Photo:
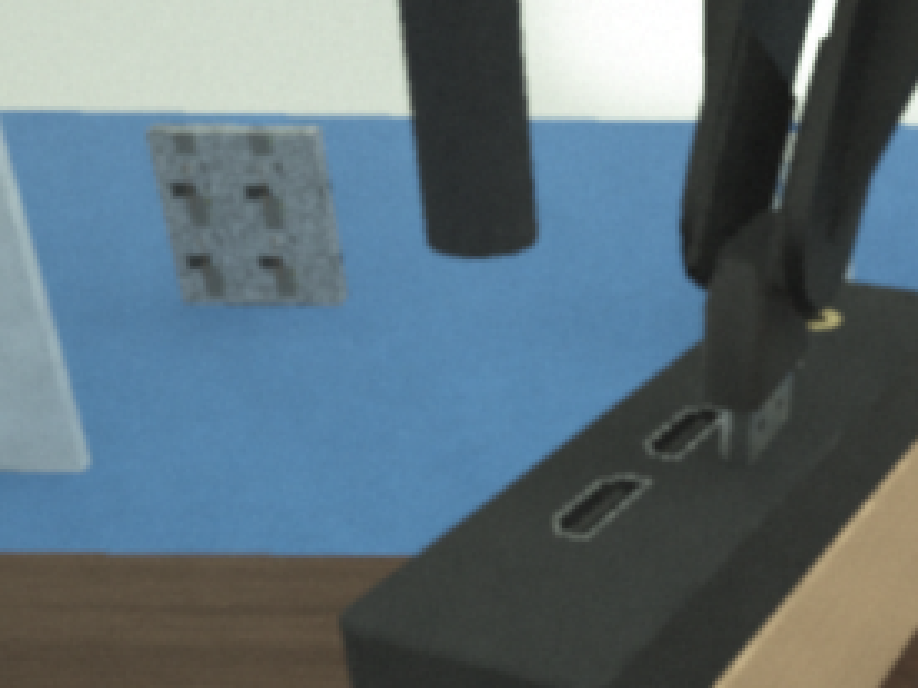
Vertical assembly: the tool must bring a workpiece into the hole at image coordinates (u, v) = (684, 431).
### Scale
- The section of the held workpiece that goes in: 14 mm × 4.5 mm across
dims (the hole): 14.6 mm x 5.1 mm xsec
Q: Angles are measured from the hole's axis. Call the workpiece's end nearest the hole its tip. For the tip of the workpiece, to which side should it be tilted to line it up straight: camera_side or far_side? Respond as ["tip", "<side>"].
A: ["tip", "camera_side"]
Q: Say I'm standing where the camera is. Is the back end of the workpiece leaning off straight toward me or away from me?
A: Toward
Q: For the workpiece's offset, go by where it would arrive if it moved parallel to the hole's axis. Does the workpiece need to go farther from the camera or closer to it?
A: Farther from the camera, by 4.3 mm.
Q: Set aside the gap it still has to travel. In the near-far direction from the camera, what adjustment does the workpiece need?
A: Move it farther from the camera.
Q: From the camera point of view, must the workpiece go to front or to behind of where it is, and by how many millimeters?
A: To behind, 4.3 mm
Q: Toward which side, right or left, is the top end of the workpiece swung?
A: right
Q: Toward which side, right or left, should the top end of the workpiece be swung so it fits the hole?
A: left
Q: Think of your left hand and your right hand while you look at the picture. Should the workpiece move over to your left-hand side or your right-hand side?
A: It should move over to the left-hand side.
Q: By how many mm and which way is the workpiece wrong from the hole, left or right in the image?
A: 8.4 mm right
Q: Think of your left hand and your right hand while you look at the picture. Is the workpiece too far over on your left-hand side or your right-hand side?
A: It's too far over on the right-hand side.
